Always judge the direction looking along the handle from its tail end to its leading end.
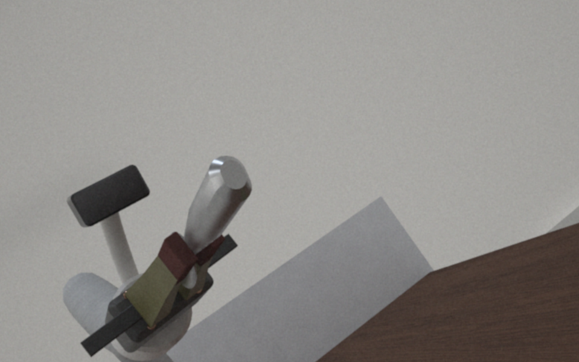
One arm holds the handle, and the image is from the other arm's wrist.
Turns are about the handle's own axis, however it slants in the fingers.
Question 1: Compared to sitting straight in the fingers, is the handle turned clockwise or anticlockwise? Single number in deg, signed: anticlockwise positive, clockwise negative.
15
